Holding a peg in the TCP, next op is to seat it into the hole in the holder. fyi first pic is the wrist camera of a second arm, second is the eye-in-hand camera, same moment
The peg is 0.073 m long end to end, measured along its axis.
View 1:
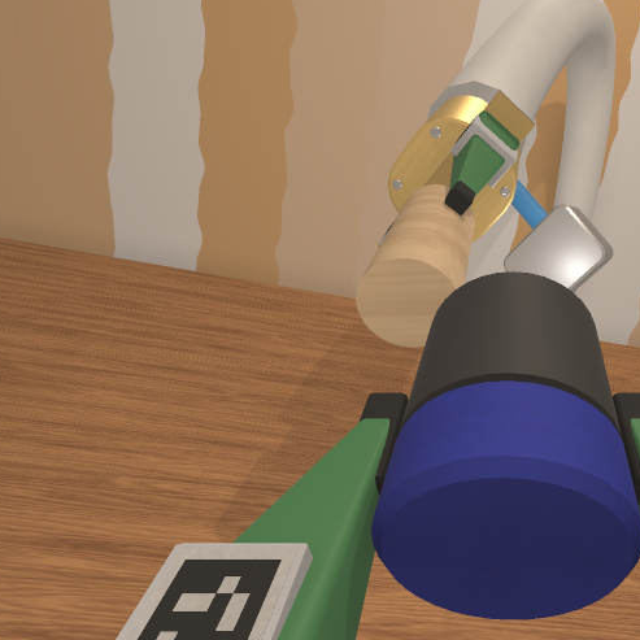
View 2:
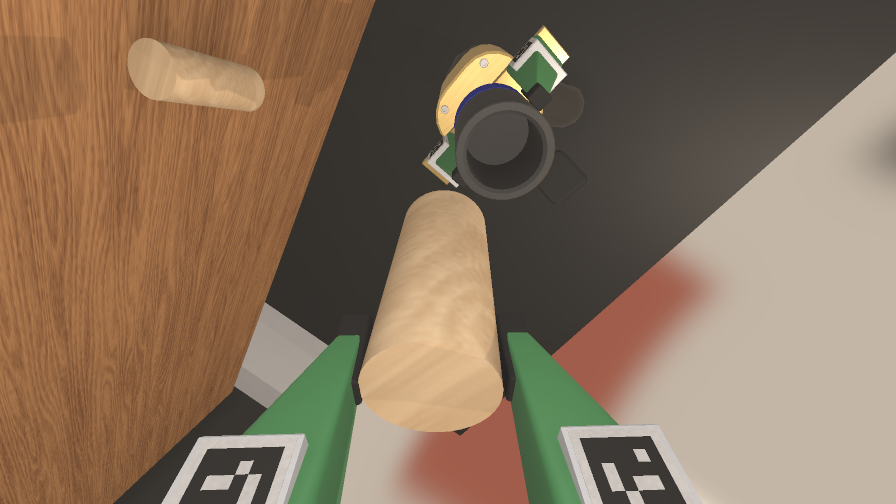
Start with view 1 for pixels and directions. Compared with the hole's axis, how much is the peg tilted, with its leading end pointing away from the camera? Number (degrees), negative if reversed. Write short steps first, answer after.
Leading end at (408, 305)
50 mm back along its center line: (431, 241)
If it were straight, that would be at (434, 239)
The difference has a component of 2.1 px further from the camera
At about 2.28 px/mm, that's 2.1 / 2.28 = 0.9 mm
Its rear end leans asin(0.9 / 50) = 1° that way, so its leading end points nearer to the camera
Answer: -1

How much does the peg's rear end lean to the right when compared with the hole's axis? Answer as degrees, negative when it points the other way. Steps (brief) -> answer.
Leading end at (408, 305)
50 mm back along its center line: (431, 241)
If it were straight, that would be at (434, 239)
The difference has a component of 3.3 px to the left
At about 2.54 px/mm, that's 3.3 / 2.54 = 1.3 mm
Its rear end leans asin(1.3 / 50) = 1° that way, so its leading end points to the right
Answer: -1

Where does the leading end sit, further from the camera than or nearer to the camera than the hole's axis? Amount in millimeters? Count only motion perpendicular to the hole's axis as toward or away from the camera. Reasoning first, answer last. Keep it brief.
View 1: leading end at (408, 305), hole at (513, 345)
View 2: leading end at (444, 227), hole at (505, 154)
Let g be the gap along the axis, d the offset away from view 1's camera, and s the offset to the right in view 1
s ≈ -30.6 mm
In view 1 it looks 11.2 mm out along the axis: 0.6 g - 0.78 d - 0.18 s = 11.2
In view 2 it looks -32.2 mm across the axis (right is positive): -0.57 d + 0.82 s = -32.2
Solving: g = 25.7 mm, d = 12.5 mm
Answer: further, 12.5 mm

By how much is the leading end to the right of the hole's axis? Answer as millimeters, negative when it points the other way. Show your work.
Leading end at (408, 305), hole at (513, 345)
Gap along the axis ≈ 26.1 mm
Pushed straight in, it lands at (387, 358)
Its miss has a component of 120.0 px to the left
Scale that way ≈ 3.92 px/mm
Offset = 120.0 / 3.92 = 30.6 mm
Answer: -30.6

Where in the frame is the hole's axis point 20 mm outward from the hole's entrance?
(514, 304)

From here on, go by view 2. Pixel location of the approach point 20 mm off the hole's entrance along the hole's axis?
(511, 170)

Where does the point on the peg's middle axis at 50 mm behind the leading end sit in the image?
(436, 317)

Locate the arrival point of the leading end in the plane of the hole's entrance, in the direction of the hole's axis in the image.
(445, 200)
